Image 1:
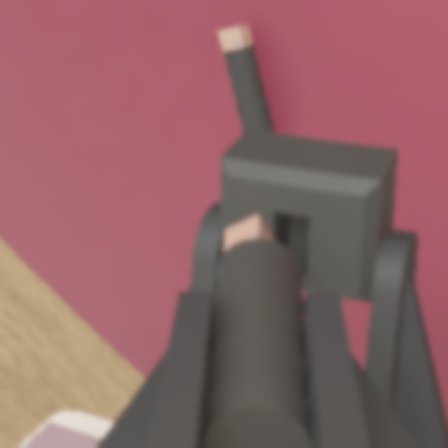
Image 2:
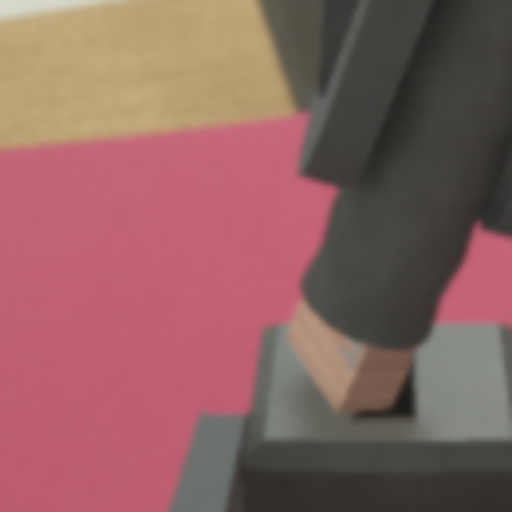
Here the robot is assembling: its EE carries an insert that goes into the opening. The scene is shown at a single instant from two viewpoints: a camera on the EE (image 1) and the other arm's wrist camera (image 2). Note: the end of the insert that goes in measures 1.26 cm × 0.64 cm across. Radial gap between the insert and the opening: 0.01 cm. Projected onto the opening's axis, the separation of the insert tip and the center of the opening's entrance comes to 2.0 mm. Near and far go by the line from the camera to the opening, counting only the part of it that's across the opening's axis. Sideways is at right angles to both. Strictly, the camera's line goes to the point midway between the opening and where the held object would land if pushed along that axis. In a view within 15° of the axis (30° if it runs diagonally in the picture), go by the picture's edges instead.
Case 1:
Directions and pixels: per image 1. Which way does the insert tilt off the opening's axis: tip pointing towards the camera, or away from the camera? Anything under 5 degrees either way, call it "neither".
Away
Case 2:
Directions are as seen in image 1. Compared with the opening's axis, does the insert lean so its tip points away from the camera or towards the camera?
Away
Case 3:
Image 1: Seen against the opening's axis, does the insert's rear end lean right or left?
Right
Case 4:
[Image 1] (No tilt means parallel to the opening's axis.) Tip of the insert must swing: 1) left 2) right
2
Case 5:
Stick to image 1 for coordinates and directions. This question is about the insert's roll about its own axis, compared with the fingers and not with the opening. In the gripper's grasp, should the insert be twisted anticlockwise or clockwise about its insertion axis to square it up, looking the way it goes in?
Clockwise
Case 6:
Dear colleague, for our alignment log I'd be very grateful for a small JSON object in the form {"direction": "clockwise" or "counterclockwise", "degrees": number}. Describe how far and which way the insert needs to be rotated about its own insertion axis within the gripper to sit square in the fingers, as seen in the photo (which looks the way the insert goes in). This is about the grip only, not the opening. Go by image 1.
{"direction": "clockwise", "degrees": 30}
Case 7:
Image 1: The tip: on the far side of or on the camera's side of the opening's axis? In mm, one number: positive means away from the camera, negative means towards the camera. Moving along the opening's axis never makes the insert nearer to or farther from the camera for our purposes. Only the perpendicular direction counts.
2.6
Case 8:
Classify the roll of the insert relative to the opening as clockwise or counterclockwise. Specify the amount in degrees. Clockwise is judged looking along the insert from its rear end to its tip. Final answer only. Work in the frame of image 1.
30 degrees counterclockwise
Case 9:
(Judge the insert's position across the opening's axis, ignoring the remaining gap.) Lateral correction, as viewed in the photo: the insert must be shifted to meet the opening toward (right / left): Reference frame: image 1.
Right
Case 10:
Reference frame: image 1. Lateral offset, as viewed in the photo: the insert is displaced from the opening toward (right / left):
Left
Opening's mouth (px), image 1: [291, 244]
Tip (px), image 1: [259, 246]
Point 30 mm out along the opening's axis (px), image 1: [228, 336]
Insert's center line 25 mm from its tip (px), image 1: [259, 326]
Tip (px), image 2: [336, 373]
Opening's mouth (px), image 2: [384, 386]
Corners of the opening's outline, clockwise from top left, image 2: [354, 352], [415, 352], [417, 423], [351, 423]
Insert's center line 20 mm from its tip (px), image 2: [400, 224]
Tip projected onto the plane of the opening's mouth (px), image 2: [336, 387]
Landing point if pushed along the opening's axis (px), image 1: [263, 241]
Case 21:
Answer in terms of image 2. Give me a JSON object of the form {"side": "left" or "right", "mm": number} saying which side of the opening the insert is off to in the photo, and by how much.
{"side": "left", "mm": 5.1}
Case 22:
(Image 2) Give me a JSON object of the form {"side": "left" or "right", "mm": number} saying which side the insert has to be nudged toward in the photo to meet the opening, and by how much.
{"side": "right", "mm": 5.1}
